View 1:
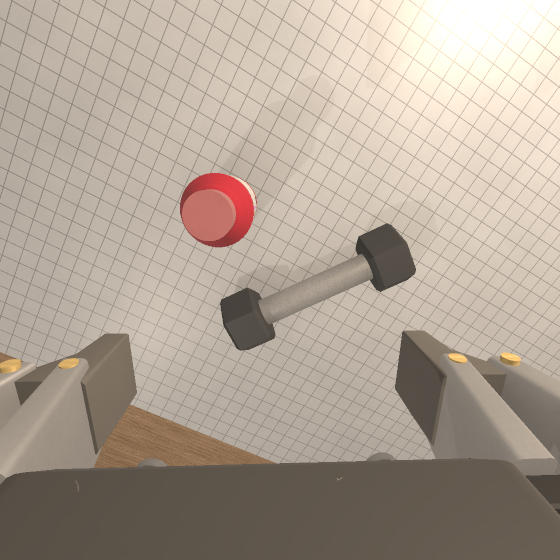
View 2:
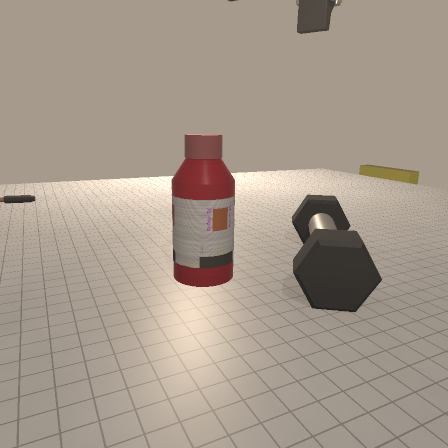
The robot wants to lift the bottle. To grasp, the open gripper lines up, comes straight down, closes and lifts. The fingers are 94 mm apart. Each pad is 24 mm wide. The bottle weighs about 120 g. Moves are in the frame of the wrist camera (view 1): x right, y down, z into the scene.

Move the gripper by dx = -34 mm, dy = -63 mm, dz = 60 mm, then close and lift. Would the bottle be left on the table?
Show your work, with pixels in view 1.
Open fingertips: (122, 217) and (295, 218)
Their height above the table: 113 mm
Way in: clear.
Between the pads: nothing. They close 3 mm short of it.
Answer: Yes.

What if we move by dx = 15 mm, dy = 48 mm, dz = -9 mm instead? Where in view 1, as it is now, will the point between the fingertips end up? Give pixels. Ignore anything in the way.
(312, 518)

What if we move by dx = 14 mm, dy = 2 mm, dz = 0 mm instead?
(306, 369)
